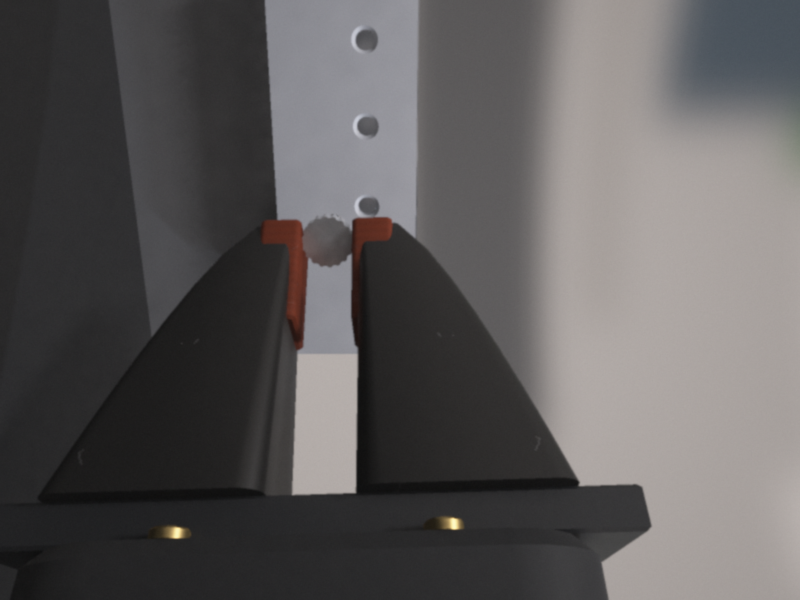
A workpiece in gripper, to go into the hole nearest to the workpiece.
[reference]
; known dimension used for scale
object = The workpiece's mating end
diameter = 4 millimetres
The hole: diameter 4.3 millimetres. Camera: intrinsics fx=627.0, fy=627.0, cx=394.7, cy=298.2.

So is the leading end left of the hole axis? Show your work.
Leading end at (334, 223), hole at (367, 206)
Gap along the axis ≈ 16.3 mm
Pushed straight in, it lands at (340, 209)
Its miss has a component of 26.4 px left
Scale that way ≈ 4.25 px/mm
Offset = 26.4 / 4.25 = 6.2 mm
Final answer: yes

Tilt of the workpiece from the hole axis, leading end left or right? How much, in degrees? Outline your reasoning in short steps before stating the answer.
Leading end at (334, 223)
10 mm back along its center line: (330, 233)
If it were straight, that would be at (330, 232)
The difference has a component of 0.6 px right
At about 5.12 px/mm, that's 0.6 / 5.12 = 0.1 mm
Its rear end leans asin(0.1 / 10) = 1° that way, so its leading end points left
Final answer: 1° left
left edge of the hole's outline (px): (358, 206)
